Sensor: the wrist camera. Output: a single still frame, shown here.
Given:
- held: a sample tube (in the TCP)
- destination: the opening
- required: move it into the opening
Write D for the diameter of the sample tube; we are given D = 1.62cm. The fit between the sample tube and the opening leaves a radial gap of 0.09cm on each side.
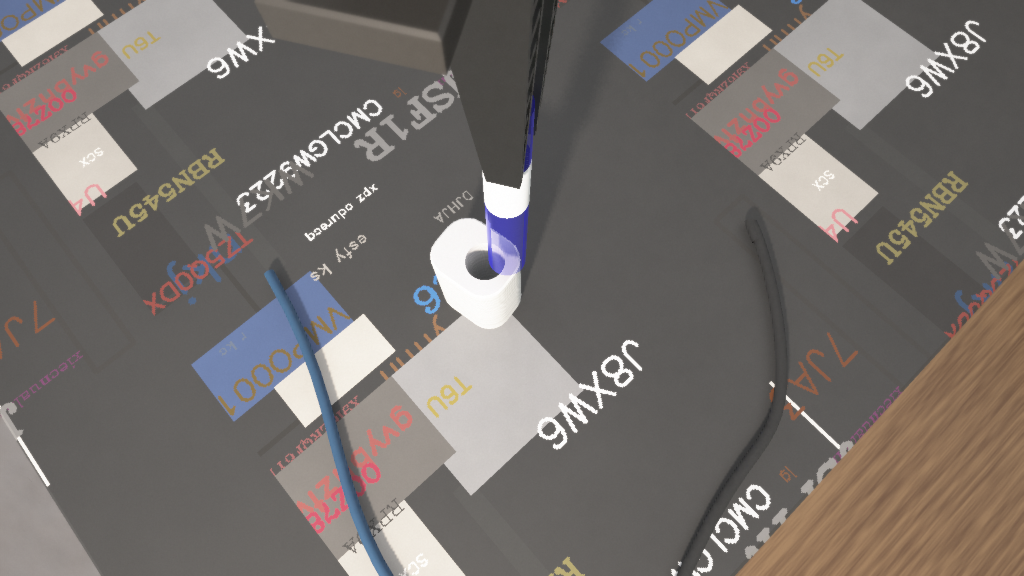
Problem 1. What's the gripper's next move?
Swing the sample tube's back end 2.5° toward the camera, pivoting on its bottom. Move the sample tube 9.8 mm left and 2.4 mm away from the camera. Then push it straight in.
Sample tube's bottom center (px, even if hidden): (507, 259)
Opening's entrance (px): (485, 261)
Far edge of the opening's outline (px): (482, 243)
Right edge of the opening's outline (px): (504, 258)
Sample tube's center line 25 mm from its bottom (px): (507, 233)
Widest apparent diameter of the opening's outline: 40 px
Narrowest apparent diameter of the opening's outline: 37 px
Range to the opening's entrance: 28.4 cm
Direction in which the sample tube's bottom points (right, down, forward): [-0.01, 0.37, 0.93]
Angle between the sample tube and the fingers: 3.0°
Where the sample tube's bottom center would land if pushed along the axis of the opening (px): (507, 263)
